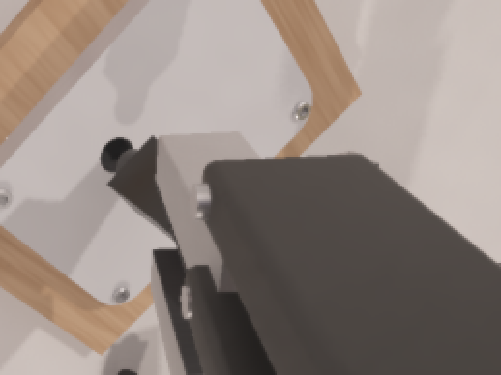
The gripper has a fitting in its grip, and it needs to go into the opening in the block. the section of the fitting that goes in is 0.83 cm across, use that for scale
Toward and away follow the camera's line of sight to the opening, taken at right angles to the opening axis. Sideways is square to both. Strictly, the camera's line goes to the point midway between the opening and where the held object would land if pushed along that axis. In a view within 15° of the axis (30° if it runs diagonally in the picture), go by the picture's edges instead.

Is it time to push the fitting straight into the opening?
Yes. It's lined up and straight, so push it straight in.

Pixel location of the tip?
(130, 164)

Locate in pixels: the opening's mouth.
(117, 155)

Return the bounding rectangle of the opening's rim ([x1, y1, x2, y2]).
[100, 137, 133, 172]

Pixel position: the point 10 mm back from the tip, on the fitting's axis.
(149, 179)

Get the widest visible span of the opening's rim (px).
37

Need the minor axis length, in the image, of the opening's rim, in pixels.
30

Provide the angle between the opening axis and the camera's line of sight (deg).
33.7

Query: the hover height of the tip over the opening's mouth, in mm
7.3

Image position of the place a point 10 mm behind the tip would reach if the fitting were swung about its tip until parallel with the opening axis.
(149, 179)

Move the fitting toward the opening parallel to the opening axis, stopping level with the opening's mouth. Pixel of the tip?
(117, 154)
